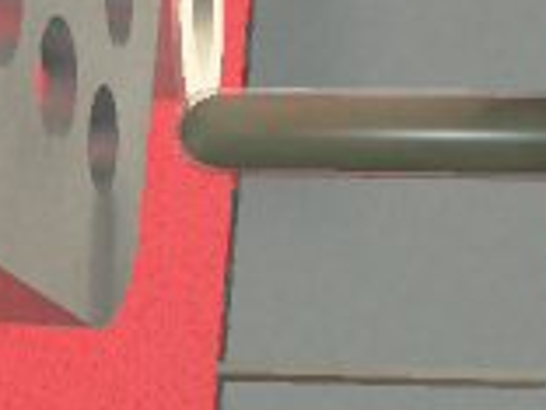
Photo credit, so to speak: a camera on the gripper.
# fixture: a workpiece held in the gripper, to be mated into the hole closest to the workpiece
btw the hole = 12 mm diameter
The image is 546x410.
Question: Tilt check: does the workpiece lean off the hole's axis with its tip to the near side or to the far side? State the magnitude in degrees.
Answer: 0°
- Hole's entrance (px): (103,139)
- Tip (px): (173,131)
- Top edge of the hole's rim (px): (104,84)
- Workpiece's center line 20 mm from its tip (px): (359,133)
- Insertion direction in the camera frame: [-1.00, -0.01, 0.05]
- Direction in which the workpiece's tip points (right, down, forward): [-1.00, -0.01, 0.05]
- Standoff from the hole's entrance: 7.5 mm
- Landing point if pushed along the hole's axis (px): (105,129)
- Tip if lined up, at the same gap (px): (172,140)
